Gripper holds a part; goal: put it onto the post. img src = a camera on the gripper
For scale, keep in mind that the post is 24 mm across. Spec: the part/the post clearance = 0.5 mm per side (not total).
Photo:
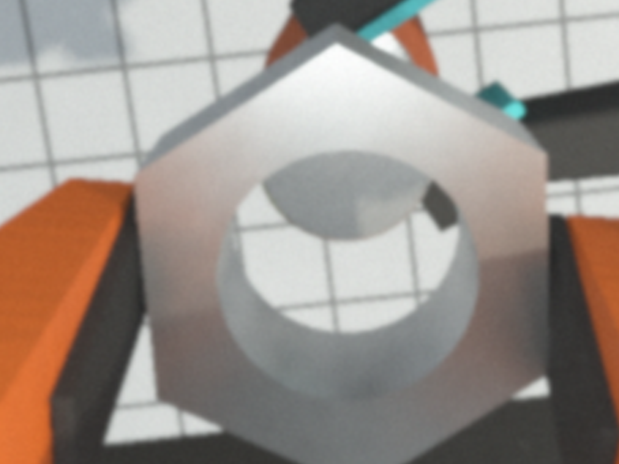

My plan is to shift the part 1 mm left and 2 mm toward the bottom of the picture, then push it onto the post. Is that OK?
No. That move goes the wrong way. Shift the part 1 mm left and 2 mm toward the top of the picture. Then slide it straight on.
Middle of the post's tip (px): (344, 157)
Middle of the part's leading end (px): (346, 225)
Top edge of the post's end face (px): (342, 73)
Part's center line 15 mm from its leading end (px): (348, 262)
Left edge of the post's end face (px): (260, 158)
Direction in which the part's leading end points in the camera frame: [-0.10, -0.26, 0.96]
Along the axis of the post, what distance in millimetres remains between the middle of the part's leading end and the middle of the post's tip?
Can't tell exactly when looking along the axis: about 11 to 29 mm. A look from the side would help.
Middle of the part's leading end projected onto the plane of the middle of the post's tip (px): (350, 175)
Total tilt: 1.8°
